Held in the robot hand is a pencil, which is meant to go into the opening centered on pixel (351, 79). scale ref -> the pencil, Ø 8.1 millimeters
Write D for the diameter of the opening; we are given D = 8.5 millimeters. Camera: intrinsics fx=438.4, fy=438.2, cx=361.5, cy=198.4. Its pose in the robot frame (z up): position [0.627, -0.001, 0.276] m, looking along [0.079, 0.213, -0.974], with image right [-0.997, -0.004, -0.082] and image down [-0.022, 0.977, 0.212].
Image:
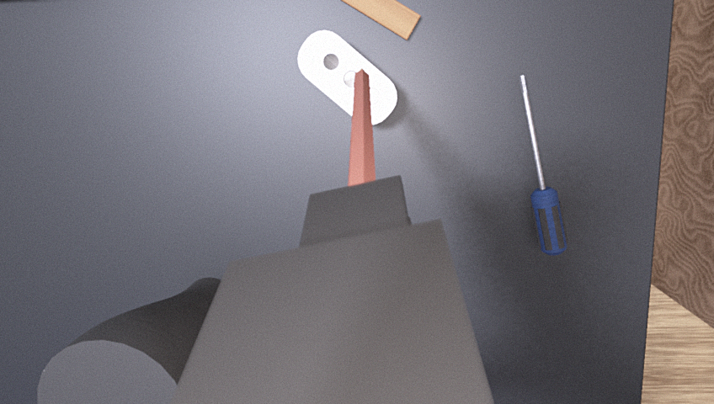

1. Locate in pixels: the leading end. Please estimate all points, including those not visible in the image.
(361, 68)
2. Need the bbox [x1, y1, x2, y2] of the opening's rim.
[343, 71, 359, 87]
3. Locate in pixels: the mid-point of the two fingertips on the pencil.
(361, 210)
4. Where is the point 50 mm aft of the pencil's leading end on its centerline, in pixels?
(361, 97)
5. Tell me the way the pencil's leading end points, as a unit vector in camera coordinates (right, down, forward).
[0.00, -0.50, 0.86]
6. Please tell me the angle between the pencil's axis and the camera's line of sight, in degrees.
13.7 degrees
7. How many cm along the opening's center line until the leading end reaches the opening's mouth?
Hard to tell when looking along the axis: probably 0.60 to 3.20 cm. A look from the side would help.
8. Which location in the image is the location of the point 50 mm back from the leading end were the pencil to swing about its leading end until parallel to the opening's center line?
(351, 58)
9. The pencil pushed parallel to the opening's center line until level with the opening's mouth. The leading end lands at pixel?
(363, 70)
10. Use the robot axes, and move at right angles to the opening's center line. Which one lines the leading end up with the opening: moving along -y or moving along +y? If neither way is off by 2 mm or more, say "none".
+y
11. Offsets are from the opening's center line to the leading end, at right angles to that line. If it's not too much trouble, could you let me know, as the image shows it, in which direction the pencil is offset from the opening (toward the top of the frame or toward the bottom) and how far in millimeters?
Toward the top of the frame, 4.5 mm
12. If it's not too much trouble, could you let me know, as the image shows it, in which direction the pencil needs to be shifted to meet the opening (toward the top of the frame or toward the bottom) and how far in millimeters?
Toward the bottom of the frame, 4.5 mm
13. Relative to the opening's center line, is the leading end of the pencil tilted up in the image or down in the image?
up
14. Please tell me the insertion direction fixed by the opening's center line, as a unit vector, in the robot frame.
[0.00, 0.00, -1.00]
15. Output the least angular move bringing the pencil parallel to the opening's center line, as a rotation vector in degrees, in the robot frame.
[18, 5, 0]
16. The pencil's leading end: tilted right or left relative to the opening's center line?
left
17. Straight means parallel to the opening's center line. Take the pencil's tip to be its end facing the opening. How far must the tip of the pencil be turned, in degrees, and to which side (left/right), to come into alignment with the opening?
4.5 degrees, right
